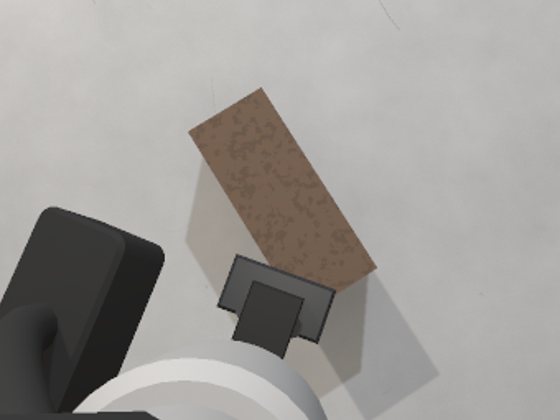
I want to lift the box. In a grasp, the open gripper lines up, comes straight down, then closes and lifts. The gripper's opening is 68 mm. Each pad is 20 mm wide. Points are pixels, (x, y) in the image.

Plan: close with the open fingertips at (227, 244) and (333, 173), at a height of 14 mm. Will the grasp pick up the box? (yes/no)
yes
